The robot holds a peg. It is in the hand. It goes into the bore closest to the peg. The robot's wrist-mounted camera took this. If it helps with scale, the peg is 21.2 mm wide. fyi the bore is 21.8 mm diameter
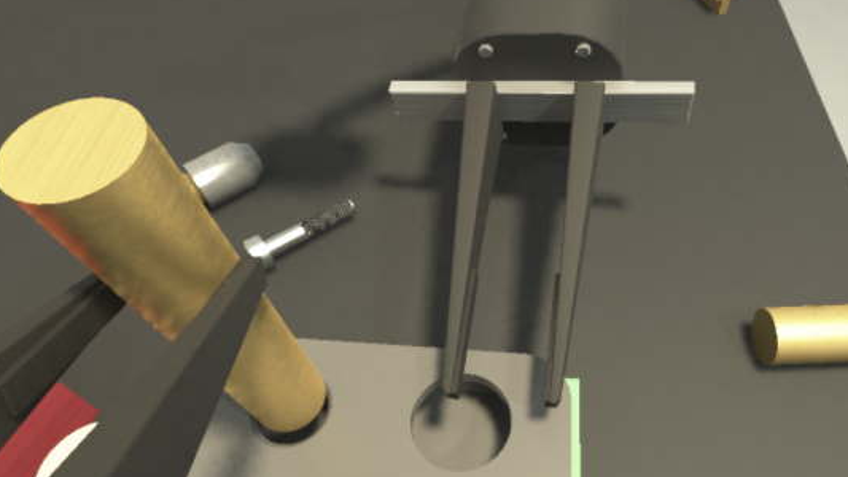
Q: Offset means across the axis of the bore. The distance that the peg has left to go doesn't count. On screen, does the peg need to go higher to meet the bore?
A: No
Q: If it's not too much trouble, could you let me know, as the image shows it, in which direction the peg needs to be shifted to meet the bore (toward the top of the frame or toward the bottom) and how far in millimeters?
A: Toward the bottom of the frame, 2.1 mm
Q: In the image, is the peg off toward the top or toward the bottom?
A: Top
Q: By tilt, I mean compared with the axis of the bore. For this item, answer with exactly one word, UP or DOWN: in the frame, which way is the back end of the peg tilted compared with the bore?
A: DOWN
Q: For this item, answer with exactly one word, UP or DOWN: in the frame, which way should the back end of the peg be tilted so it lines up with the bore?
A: UP
